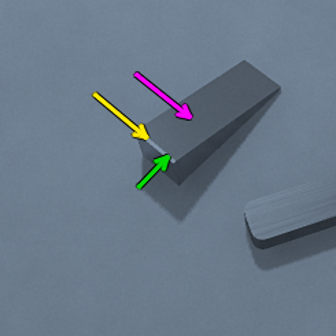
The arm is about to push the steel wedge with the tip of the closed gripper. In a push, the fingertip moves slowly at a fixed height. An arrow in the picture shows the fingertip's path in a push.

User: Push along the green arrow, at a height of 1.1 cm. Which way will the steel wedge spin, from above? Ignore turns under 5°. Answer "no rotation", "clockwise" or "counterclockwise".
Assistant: no rotation
